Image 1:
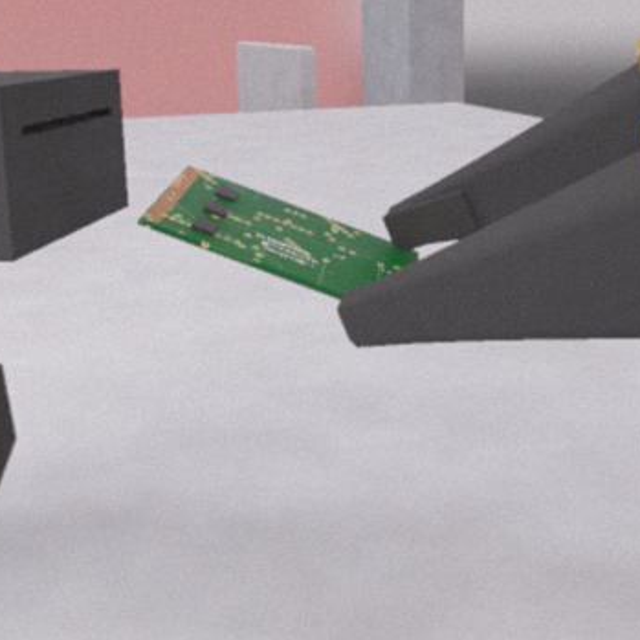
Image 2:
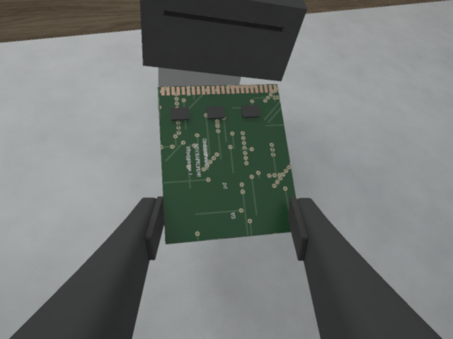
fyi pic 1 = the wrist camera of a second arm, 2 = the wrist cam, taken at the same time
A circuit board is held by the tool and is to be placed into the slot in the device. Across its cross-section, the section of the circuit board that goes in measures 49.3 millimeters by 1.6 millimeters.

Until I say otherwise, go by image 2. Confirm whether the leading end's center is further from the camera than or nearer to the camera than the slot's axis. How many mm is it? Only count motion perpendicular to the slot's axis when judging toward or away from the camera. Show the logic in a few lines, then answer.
Image 2: leading end at [219, 86], slot at [225, 21]
Image 1: leading end at [164, 191], slot at [71, 120]
Let g be the gap along the axis, d the offset away from image 2's camera, and s the offset to the right in image 2
s ≈ -4.4 mm
In image 2 it looks 23.4 mm out along the axis: 0.45 g + 0.89 d + 0.03 s = 23.4
In image 1 it looks 19.9 mm out along the axis: 0.92 g + 0.12 d + 0.38 s = 19.9
Solving: g = 21.4 mm, d = 15.6 mm
=> 15.6 mm further
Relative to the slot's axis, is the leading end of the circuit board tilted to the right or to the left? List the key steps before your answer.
Leading end at [219, 86]
50 mm back along its center line: [231, 206]
If it were straight, that would be at [224, 185]
The difference has a component of 5.1 px to the right
At about 2.95 px/mm, that's 5.1 / 2.95 = 1.7 mm
Its rear end leans asin(1.7 / 50) = 2° that way, so its leading end points to the left
=> left
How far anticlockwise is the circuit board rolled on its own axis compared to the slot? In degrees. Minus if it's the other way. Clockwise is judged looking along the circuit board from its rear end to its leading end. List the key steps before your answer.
Across its leading end, its midline runs from [158, 87] to [275, 84]
Matched to the slot, that would run from [158, 85] to [274, 86]
So it's rolled about 4° anticlockwise
=> 4
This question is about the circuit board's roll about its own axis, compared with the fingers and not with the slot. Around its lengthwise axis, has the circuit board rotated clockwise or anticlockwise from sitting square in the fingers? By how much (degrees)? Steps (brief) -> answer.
Across its leading end, its midline runs from [158, 87] to [275, 84]
Square in the fingers, that would run from [160, 91] to [277, 80]
So it's rolled about 7° clockwise
=> 7° clockwise
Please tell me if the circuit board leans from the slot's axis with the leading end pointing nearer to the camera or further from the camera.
nearer
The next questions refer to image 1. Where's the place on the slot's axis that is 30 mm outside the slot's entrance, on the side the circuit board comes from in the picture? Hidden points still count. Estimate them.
[198, 119]
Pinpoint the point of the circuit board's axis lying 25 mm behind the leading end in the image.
[268, 230]
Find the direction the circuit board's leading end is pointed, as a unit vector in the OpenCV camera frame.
[-0.94, -0.35, -0.03]
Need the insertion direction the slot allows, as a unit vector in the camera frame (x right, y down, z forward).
[-0.98, -0.01, 0.18]
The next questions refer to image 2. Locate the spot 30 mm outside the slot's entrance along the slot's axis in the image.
[229, 63]
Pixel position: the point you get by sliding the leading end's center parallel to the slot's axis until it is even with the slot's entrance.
[217, 56]
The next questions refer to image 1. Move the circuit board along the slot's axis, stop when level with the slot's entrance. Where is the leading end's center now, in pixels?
[75, 191]
